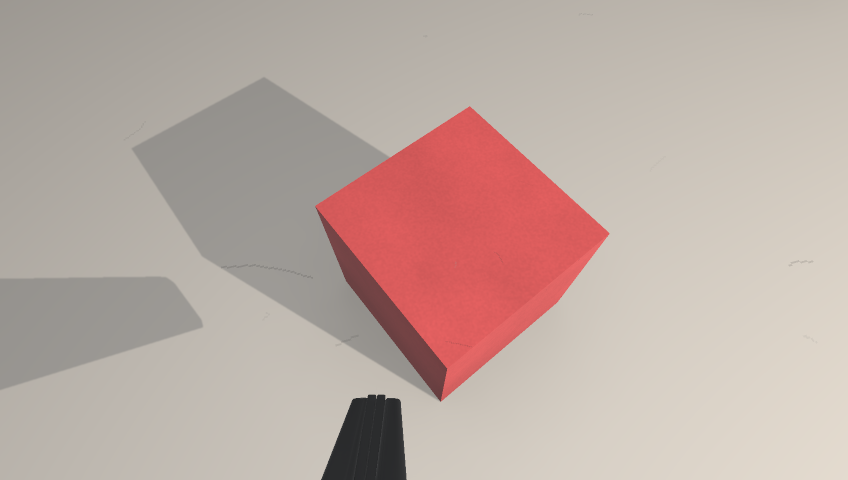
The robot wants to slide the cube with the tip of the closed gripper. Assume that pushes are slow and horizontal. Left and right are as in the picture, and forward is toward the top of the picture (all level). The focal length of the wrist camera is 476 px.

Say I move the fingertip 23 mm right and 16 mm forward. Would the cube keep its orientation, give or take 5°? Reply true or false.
false

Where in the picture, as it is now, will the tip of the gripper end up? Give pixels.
[475, 346]

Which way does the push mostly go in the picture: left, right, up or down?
right

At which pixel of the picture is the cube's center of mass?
[454, 261]

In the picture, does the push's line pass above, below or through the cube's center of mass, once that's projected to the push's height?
Below it

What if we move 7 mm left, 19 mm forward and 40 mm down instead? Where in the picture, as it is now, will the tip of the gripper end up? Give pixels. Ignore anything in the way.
[369, 365]

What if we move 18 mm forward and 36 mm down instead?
[390, 366]
